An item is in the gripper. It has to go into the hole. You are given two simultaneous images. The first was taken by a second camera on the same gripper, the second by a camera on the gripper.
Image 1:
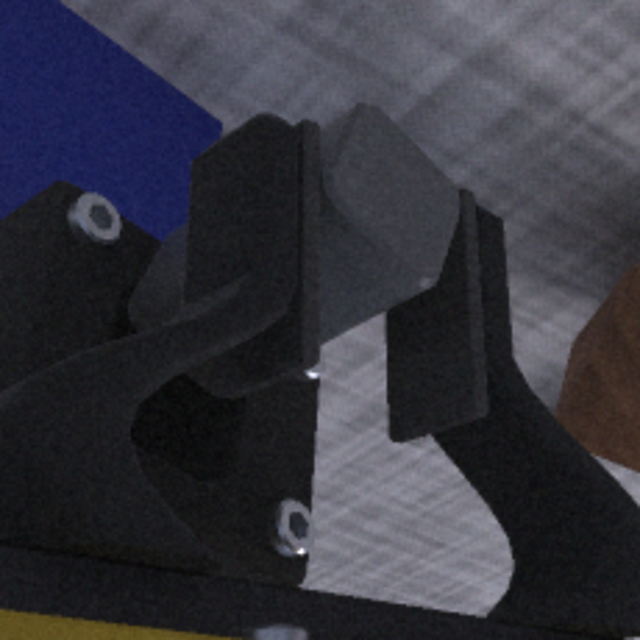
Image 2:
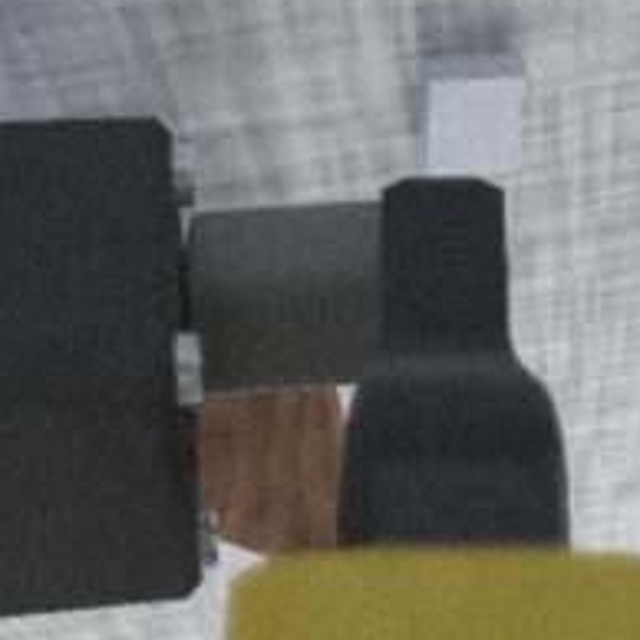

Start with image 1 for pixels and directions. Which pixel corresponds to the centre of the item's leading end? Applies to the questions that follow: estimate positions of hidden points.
(196, 314)
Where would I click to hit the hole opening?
(178, 383)
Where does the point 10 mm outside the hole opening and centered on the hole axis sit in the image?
(239, 352)
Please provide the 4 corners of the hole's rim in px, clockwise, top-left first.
(127, 278), (246, 351), (230, 491), (99, 421)
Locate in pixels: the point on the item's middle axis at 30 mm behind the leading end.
(370, 207)
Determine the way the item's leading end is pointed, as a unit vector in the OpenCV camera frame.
[-0.67, 0.43, 0.61]
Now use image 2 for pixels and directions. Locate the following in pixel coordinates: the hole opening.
(187, 371)
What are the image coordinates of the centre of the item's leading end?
(195, 303)
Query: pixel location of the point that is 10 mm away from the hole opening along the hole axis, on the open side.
(281, 365)
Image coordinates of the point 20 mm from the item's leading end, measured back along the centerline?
(372, 290)
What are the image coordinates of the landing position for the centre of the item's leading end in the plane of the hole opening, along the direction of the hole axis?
(185, 303)
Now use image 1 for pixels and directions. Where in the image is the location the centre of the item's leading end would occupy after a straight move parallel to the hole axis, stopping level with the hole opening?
(190, 317)
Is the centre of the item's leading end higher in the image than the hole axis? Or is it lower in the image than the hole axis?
Higher
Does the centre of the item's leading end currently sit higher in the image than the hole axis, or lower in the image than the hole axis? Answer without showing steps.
Higher
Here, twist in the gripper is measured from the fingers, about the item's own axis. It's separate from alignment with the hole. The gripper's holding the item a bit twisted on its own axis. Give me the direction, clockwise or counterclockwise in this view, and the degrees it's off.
Clockwise, 27°
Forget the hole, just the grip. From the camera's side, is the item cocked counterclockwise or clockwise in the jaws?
clockwise
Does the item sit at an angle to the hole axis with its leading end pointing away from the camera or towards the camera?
Away
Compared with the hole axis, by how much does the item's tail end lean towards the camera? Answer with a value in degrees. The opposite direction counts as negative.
5
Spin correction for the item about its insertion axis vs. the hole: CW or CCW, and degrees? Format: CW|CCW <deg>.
CCW 16
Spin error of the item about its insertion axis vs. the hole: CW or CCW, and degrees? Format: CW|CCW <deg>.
CW 16
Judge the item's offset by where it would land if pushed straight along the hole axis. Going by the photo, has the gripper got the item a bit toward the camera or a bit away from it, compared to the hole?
A bit away from the camera, 7.2 mm.
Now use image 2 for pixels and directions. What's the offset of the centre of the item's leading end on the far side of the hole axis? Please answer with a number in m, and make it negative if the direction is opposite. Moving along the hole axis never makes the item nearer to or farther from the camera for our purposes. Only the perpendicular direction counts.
0.0058
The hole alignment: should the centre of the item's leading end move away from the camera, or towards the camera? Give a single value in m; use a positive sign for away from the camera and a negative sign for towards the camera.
-0.0058
